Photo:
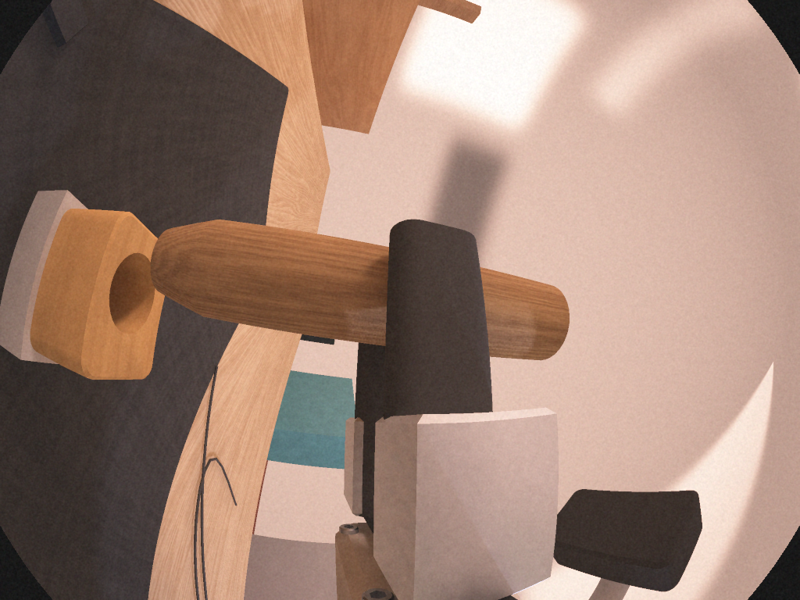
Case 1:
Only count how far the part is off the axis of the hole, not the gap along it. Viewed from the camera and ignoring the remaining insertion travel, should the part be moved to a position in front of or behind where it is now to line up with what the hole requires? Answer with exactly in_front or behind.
behind
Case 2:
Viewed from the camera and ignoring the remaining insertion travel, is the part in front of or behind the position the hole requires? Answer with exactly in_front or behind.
in_front
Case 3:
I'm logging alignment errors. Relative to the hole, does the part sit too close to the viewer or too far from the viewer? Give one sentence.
It sits too close to the viewer.
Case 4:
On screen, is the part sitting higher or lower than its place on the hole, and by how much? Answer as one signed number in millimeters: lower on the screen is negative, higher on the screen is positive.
+10 mm
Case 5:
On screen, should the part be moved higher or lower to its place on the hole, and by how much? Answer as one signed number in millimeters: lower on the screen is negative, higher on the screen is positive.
-10 mm
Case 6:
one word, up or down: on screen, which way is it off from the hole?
up
